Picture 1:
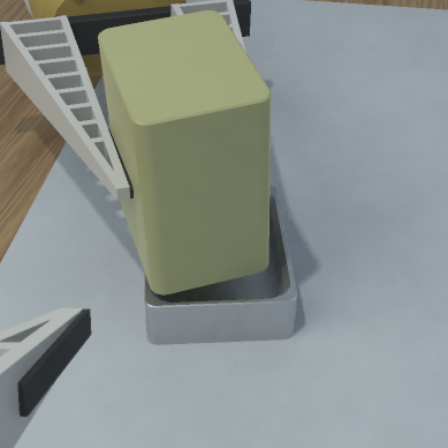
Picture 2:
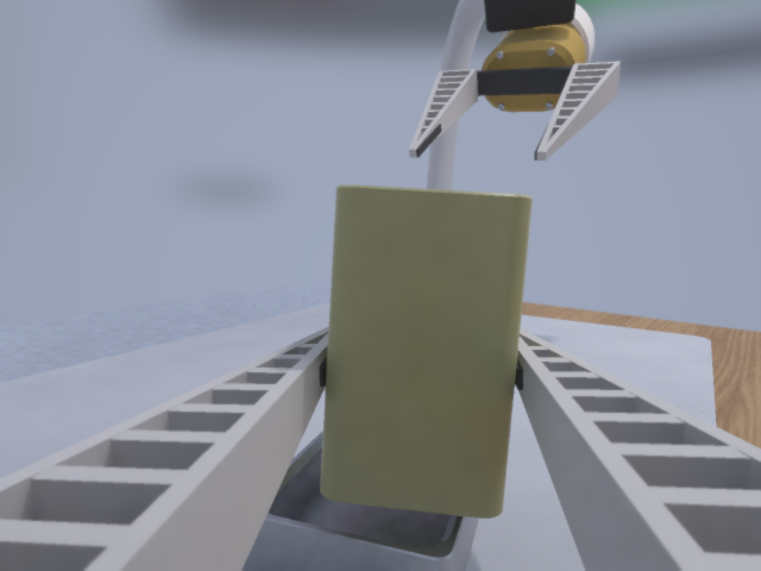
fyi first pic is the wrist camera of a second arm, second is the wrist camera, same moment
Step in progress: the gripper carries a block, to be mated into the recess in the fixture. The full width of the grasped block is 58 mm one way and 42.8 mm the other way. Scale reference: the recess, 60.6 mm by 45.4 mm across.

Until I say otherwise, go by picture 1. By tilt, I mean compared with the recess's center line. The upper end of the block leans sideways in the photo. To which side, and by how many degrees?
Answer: Left, 2°

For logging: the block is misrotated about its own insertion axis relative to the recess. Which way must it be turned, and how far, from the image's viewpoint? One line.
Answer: clockwise 13 degrees

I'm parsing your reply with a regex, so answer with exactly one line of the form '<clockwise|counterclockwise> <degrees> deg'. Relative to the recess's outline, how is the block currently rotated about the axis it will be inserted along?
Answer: counterclockwise 13 deg

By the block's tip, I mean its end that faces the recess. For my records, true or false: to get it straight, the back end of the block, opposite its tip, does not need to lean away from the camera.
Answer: False

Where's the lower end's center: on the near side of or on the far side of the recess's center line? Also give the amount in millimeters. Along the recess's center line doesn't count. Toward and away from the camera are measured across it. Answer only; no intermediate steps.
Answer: 0.1 mm to the far side
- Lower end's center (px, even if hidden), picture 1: (191, 230)
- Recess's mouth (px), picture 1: (215, 240)
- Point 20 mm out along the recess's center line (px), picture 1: (215, 197)
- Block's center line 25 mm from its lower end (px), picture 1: (187, 177)
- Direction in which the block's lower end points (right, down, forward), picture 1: [0.04, 0.73, 0.68]
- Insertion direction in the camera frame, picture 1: [0.01, 0.77, 0.64]
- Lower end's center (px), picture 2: (413, 455)
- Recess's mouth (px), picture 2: (383, 464)
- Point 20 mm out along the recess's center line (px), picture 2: (384, 398)
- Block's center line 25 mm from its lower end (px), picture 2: (419, 368)
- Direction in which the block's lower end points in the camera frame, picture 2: [-0.06, 0.99, 0.11]
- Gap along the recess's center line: 4.6 mm
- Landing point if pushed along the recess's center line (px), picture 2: (412, 470)
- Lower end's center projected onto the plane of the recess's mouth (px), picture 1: (191, 240)

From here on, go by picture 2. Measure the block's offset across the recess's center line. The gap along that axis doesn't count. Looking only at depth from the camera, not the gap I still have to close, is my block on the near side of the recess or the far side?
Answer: It's on the near side.

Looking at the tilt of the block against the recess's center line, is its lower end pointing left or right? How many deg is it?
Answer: 3° left
